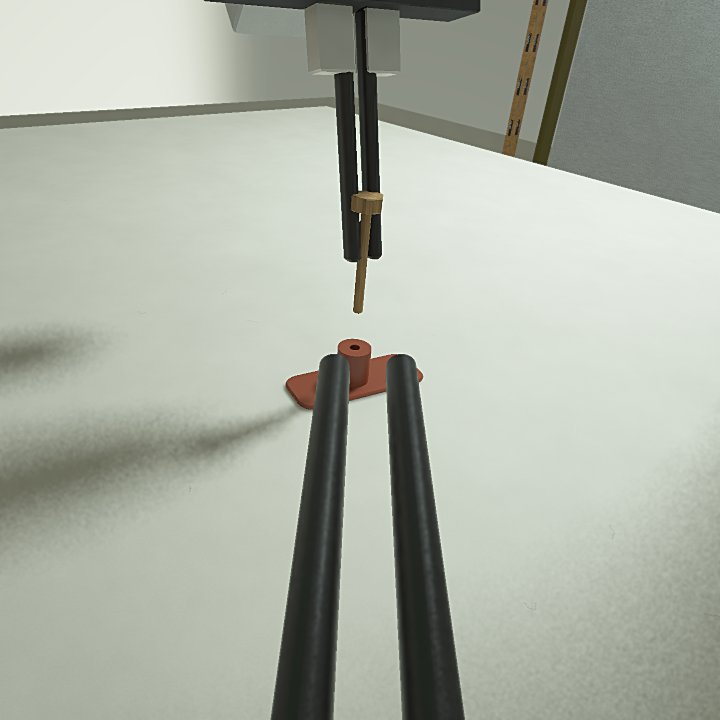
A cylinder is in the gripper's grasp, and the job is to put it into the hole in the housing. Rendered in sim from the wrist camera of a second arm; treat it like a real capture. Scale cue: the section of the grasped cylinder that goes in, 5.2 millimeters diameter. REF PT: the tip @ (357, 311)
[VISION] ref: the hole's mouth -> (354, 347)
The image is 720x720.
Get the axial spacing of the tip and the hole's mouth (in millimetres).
21.8

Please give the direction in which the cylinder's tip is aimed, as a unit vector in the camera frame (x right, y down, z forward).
[-0.09, 0.84, 0.53]

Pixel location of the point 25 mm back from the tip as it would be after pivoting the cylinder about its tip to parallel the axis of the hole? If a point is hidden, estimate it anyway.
(361, 268)

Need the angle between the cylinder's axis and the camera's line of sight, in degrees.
63

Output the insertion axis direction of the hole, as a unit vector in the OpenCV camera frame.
[-0.09, 0.84, 0.53]

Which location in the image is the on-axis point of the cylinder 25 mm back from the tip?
(361, 267)

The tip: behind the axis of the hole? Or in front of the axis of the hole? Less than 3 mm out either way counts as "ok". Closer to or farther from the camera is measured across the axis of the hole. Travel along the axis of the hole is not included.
ok

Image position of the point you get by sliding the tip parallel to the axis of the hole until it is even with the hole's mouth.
(354, 347)
